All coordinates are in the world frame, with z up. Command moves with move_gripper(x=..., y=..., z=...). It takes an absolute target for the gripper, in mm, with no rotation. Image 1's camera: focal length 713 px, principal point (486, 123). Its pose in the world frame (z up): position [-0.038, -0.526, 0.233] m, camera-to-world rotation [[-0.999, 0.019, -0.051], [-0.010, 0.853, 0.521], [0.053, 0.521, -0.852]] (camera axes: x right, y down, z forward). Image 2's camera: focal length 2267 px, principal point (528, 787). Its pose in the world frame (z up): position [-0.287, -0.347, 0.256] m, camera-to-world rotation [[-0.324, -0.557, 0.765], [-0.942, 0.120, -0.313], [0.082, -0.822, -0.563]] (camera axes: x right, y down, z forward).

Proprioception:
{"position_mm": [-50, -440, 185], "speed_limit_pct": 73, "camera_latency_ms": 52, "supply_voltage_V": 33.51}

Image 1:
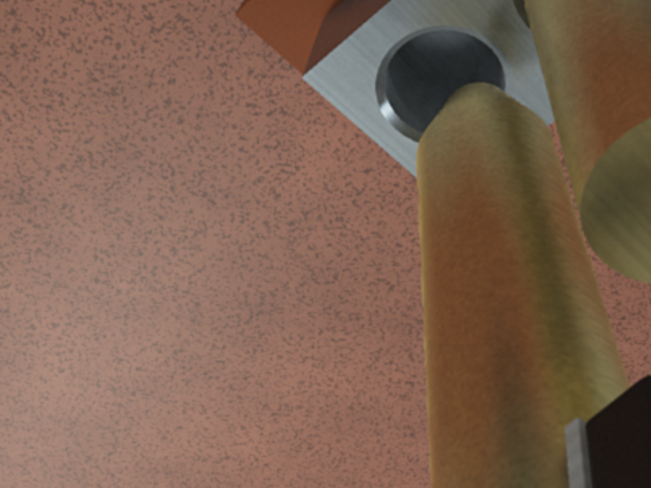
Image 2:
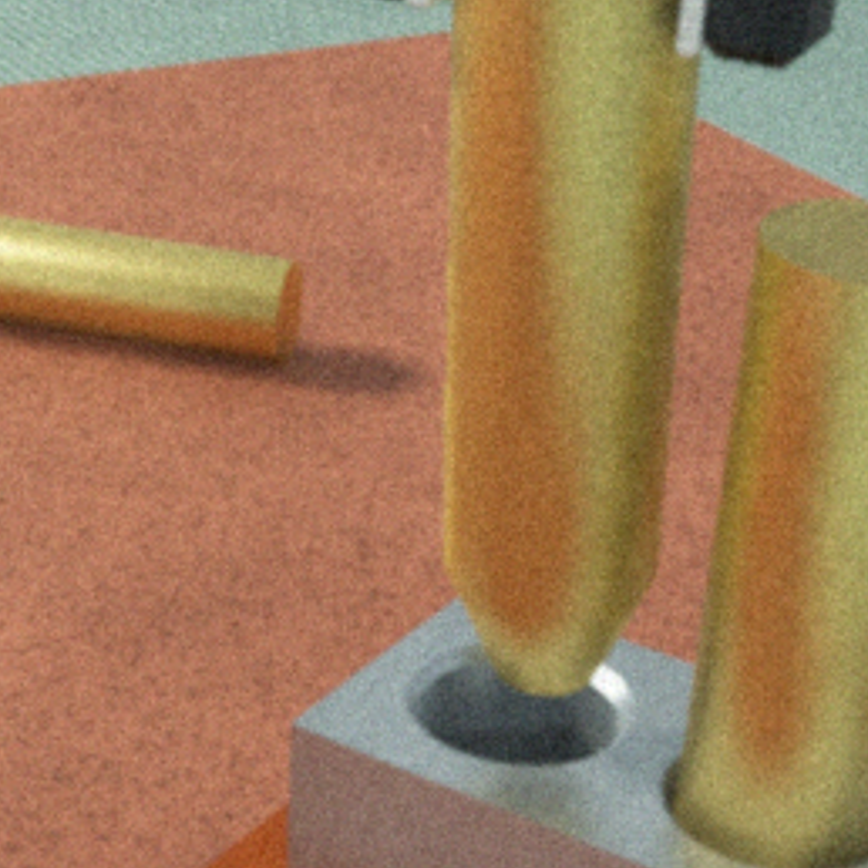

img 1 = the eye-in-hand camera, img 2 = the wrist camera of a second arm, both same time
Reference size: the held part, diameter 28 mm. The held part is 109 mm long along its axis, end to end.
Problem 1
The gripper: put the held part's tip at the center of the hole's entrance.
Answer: move_gripper(x=-43, y=-440, z=175)

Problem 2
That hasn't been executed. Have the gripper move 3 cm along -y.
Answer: move_gripper(x=-50, y=-470, z=185)
